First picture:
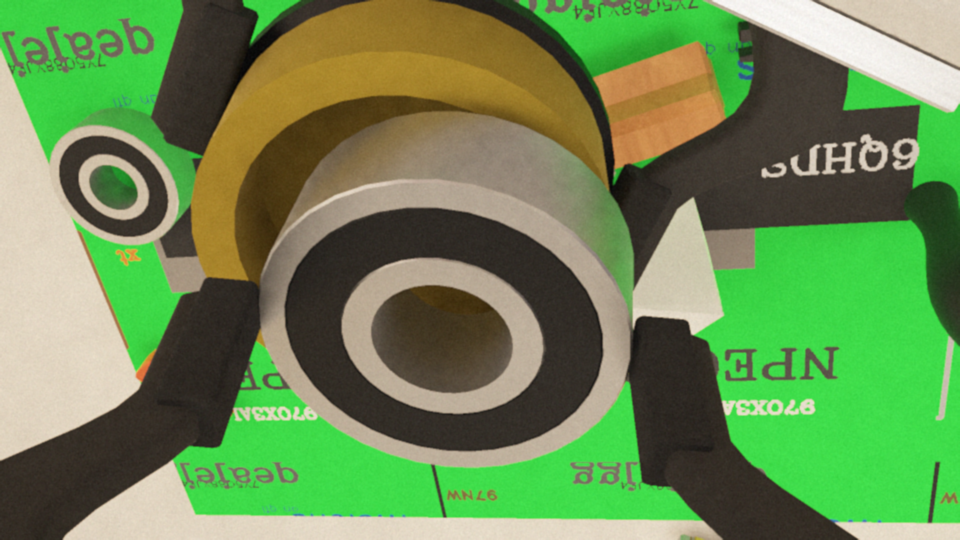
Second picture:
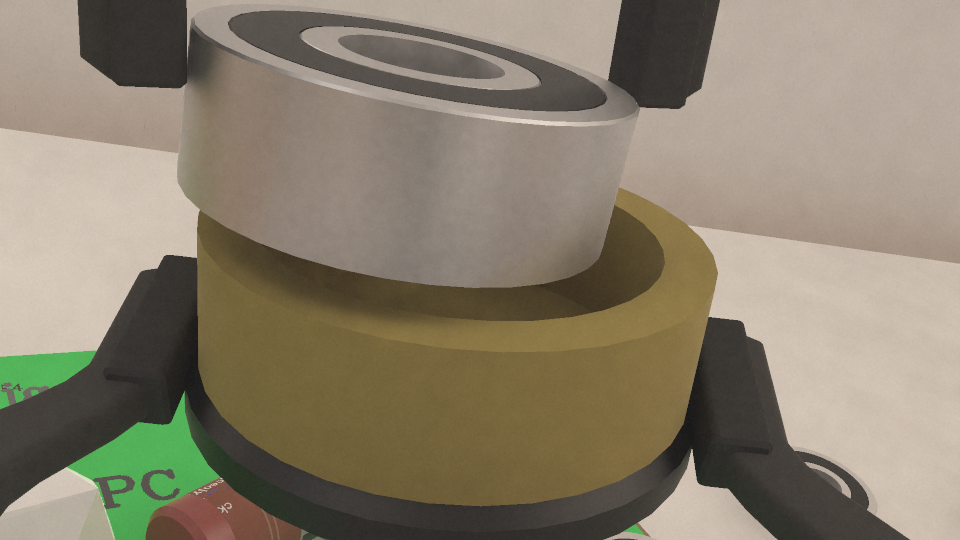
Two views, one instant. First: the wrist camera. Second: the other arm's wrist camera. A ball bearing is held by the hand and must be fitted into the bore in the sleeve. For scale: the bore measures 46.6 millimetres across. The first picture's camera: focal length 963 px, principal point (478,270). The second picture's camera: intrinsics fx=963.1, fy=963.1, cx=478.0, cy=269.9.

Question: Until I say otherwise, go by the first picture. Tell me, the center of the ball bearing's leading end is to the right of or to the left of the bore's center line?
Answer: right
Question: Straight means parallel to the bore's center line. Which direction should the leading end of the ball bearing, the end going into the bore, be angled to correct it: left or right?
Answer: left
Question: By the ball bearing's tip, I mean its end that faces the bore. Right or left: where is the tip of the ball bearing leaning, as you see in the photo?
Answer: right
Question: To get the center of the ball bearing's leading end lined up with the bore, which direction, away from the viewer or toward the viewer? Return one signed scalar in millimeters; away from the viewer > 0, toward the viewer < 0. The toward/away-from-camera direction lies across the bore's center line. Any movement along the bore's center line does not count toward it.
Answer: +1.1
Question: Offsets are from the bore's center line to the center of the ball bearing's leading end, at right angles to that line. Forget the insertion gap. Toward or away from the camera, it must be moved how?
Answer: Away from the camera
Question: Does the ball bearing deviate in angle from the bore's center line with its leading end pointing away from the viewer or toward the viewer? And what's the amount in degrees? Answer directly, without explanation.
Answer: 1° toward
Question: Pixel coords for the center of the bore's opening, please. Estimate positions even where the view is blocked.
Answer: (403,247)
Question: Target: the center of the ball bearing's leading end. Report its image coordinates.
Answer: (460,264)
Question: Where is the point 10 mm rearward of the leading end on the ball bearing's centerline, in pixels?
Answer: (448,311)
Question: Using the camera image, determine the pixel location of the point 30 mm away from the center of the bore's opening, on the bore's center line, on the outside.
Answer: (378,402)
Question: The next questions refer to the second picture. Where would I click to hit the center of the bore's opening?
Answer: (461,226)
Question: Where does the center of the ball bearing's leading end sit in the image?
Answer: (396,197)
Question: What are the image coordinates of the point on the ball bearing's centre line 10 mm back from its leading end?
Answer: (412,108)
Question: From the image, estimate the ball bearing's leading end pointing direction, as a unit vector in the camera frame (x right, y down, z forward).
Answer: [-0.20, 0.91, 0.36]
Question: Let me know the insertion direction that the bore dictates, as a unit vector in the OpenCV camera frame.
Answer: [-0.11, 0.91, 0.41]
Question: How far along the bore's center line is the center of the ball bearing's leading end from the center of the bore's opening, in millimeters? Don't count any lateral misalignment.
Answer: 3.8 mm
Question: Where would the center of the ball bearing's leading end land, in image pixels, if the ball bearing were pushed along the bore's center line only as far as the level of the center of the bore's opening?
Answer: (394,229)
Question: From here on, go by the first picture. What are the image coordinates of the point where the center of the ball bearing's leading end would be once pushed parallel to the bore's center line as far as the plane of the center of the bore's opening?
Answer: (461,247)
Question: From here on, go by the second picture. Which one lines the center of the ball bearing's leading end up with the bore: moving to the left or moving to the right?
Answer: right
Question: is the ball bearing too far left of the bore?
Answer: yes
